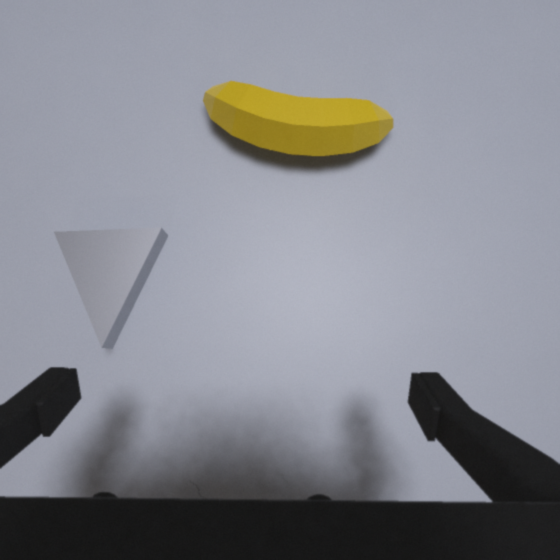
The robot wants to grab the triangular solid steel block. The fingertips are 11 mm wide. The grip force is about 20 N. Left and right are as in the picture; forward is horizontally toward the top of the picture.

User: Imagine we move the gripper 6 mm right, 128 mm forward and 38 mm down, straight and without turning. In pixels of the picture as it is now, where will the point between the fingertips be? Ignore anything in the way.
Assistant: [268, 103]

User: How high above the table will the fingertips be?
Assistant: 37 mm

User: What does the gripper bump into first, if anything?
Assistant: Nothing
